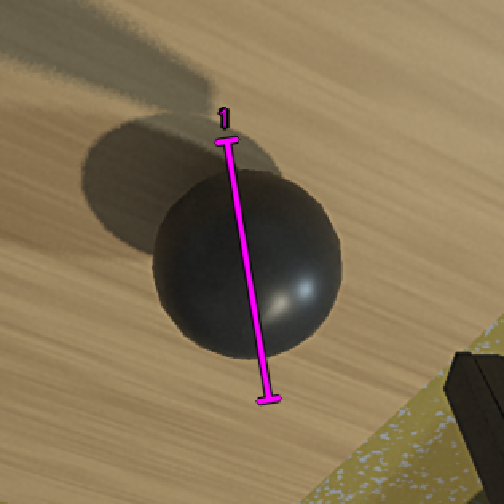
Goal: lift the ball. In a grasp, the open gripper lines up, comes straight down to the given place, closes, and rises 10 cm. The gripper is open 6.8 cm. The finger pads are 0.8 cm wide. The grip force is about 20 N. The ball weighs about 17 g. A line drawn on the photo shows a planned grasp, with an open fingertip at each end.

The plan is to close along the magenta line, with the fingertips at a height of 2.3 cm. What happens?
It's held firmly, and lifts cleanly.
